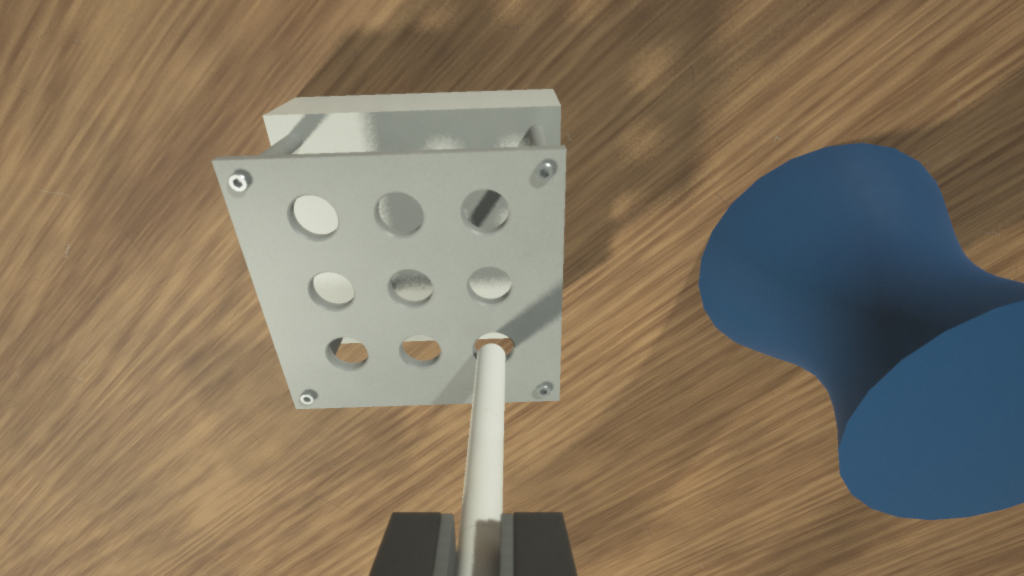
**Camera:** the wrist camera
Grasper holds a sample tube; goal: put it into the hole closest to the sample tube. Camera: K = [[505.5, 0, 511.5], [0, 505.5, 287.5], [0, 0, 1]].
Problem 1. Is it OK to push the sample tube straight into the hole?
Not yet. Tilt the sample tube's rear end 2.9 degrees farther from the camera, pivoting on its tip. Then slide it straight in.
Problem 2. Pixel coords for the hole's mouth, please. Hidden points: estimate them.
(494,349)
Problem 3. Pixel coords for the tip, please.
(491,353)
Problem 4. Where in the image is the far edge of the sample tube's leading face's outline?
(491,364)
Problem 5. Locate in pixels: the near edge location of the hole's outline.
(494,333)
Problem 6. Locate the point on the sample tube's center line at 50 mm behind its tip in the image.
(483,485)
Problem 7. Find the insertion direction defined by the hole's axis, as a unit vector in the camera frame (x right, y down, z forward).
[-0.02, -0.52, 0.86]
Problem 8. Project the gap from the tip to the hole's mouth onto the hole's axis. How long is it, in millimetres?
2.1 mm
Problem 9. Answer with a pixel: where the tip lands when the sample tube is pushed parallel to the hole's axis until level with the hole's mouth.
(491,349)
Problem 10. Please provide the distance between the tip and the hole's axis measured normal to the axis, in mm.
0.8 mm
